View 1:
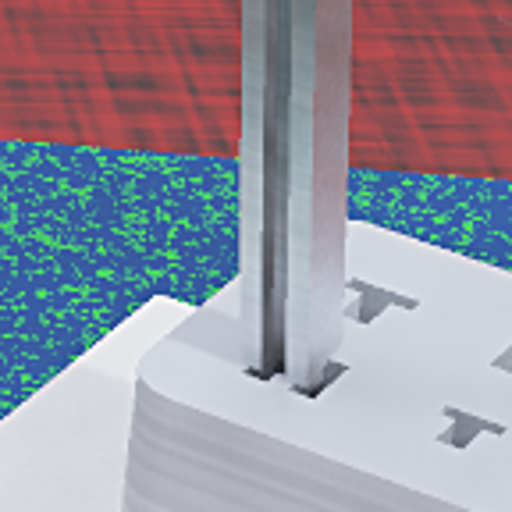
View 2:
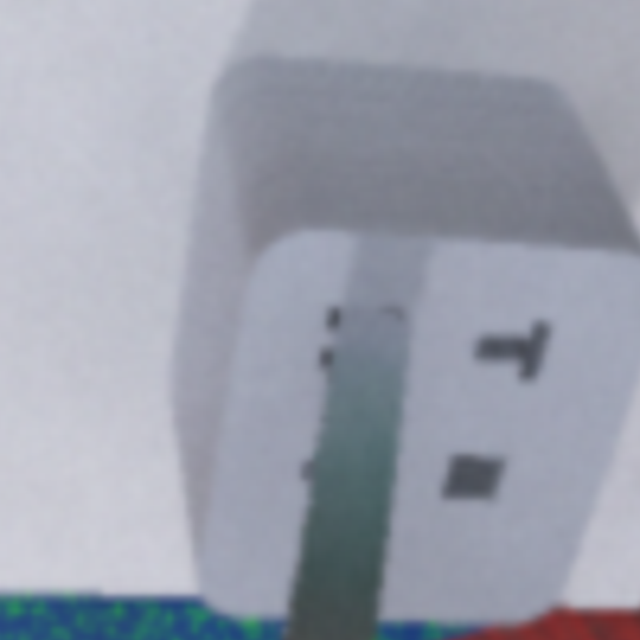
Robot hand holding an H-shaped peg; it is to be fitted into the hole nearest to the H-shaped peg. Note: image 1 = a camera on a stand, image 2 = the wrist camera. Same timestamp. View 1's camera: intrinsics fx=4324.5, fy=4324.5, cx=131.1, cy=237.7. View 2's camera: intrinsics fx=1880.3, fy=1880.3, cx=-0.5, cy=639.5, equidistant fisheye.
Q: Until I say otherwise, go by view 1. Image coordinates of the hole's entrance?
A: x=295, y=369

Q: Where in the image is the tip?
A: x=291, y=354

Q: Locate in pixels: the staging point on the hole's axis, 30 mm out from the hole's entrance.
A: x=336, y=88

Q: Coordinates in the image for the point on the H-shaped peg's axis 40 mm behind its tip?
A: x=297, y=25

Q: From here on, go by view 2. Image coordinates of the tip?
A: x=371, y=339

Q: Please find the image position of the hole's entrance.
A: x=360, y=340

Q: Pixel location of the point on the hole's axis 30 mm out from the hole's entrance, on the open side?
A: x=416, y=542

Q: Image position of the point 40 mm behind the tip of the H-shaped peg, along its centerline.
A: x=331, y=611

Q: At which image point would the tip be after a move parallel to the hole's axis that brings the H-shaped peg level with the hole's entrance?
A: x=369, y=333

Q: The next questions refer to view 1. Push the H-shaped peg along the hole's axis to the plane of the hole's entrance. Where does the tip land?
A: x=289, y=363

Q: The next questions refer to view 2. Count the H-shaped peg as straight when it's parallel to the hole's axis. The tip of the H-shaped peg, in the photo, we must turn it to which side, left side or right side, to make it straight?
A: left

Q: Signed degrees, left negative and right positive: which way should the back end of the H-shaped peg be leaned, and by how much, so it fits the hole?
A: +14°

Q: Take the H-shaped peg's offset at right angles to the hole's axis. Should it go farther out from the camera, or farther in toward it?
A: Farther out from the camera, 1 mm.

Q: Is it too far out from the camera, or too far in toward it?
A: Too far in toward the camera, 1 mm.

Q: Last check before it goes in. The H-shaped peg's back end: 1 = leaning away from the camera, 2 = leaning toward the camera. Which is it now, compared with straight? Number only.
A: 2
